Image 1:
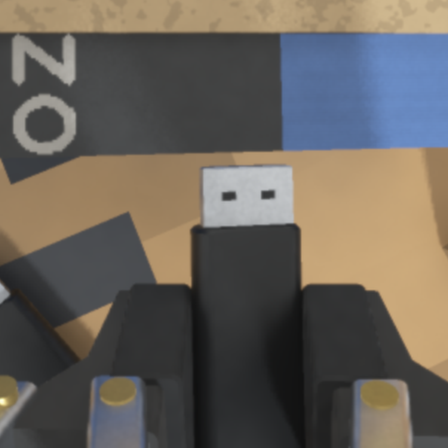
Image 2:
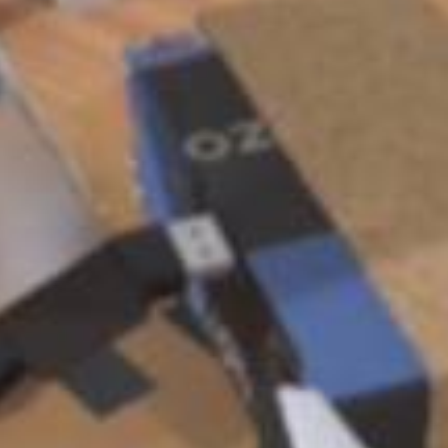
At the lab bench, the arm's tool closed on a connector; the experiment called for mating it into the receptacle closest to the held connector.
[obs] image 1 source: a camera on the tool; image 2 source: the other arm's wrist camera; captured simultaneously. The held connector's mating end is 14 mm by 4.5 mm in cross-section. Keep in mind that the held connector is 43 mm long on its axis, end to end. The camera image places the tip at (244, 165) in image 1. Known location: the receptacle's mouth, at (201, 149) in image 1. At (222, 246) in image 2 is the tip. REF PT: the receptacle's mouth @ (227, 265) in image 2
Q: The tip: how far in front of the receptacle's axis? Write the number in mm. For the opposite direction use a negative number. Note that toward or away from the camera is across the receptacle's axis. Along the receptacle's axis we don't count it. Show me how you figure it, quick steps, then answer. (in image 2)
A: Image 2: tip at (222, 246), receptacle at (227, 265)
Image 1: tip at (244, 165), receptacle at (201, 149)
Let g be the gap along the axis, d the offset away from image 2's camera, and s the offset downward in image 2
s ≈ -3.8 mm
In image 2 it looks 0.0 mm out along the axis: 0.98 g + 0.22 d = 0.0
In image 1 it looks 6.6 mm across the axis (right is positive): -0.88 d + 0.47 s = 6.6
Solving: g = 2.1 mm, d = -9.5 mm
Answer: 9.5

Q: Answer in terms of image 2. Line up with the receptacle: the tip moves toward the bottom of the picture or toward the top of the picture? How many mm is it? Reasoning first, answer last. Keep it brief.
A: Tip at (222, 246), receptacle at (227, 265)
Gap along the axis ≈ 2.2 mm
Pushed straight in, it lands at (234, 243)
Its miss has a component of 20.0 px toward the top of the picture
Scale that way ≈ 5.25 px/mm
Offset = 20.0 / 5.25 = 3.8 mm
Answer: Down, 3.8 mm

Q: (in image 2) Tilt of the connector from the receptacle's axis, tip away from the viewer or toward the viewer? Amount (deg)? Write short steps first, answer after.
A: If it were straight, the connector would be seen about 77° from end-on
It's seen about 77° from end-on
Its back end leans 77 - 77 = 0°
Answer: 0°
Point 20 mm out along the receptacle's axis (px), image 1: (203, 273)
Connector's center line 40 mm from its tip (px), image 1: (249, 430)
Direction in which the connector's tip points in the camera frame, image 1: [-0.02, -1.00, 0.04]
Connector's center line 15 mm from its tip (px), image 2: (145, 265)
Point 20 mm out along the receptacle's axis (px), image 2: (128, 290)
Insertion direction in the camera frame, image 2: [0.96, -0.25, 0.14]
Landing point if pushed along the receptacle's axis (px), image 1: (243, 151)

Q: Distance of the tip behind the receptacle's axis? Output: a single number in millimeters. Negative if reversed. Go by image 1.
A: -7.7

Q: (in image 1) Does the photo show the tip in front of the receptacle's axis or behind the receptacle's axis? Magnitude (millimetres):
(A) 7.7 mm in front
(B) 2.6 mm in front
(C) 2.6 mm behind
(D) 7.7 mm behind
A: A
